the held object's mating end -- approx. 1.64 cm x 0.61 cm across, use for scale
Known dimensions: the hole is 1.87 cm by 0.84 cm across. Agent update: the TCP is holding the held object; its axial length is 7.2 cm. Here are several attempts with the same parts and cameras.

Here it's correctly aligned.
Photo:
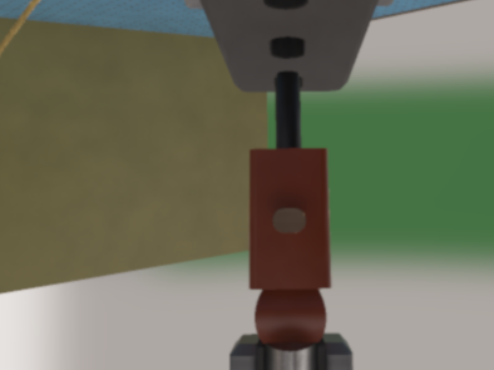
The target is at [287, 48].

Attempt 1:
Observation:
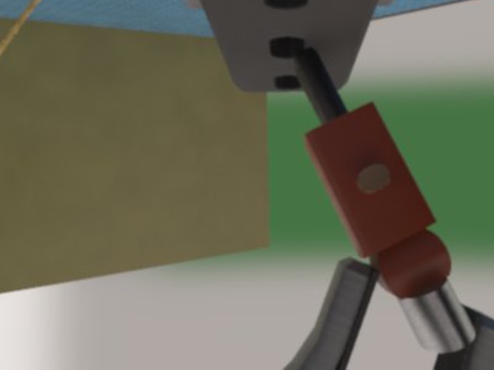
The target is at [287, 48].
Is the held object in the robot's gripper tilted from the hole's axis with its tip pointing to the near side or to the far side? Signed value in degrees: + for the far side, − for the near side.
+2

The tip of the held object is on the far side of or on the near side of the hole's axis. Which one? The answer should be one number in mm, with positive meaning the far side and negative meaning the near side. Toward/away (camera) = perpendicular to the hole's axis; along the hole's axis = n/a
-0.1

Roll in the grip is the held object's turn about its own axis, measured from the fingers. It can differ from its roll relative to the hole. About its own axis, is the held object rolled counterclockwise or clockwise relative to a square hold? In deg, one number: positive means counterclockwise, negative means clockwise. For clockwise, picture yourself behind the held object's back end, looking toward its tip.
+4
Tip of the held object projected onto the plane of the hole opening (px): [303, 48]

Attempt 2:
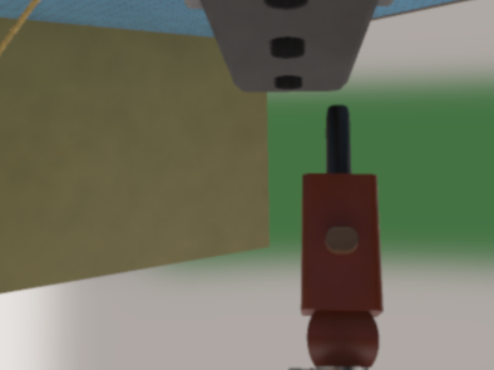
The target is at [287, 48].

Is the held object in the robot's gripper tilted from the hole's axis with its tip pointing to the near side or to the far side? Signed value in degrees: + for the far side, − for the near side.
+12

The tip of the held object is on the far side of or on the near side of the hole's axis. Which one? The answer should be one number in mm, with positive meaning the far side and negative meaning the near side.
+12.0
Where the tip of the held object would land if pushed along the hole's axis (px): [335, 59]

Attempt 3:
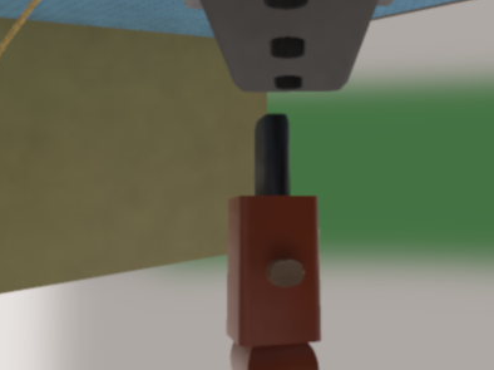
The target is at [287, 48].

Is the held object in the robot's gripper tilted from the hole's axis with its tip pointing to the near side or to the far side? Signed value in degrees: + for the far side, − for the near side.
0

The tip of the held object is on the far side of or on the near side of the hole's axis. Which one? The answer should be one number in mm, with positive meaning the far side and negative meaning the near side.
-1.9
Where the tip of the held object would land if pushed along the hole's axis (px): [270, 46]
